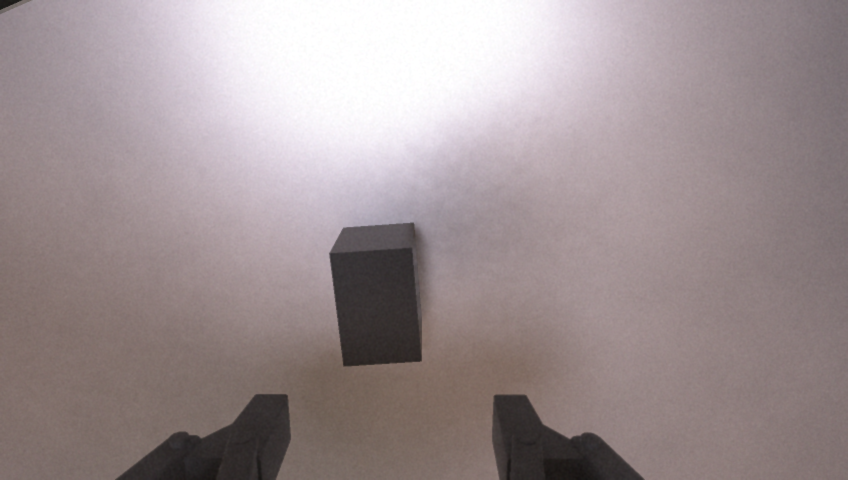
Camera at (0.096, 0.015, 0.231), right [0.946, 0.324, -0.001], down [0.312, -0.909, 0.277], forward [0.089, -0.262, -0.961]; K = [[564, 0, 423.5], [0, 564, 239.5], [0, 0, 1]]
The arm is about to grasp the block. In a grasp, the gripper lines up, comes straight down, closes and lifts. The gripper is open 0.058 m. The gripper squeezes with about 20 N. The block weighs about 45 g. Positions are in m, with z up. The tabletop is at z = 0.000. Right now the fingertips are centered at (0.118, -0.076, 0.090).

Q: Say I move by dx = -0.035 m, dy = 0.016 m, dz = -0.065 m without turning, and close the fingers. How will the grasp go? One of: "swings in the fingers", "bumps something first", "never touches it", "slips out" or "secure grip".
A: bumps something first
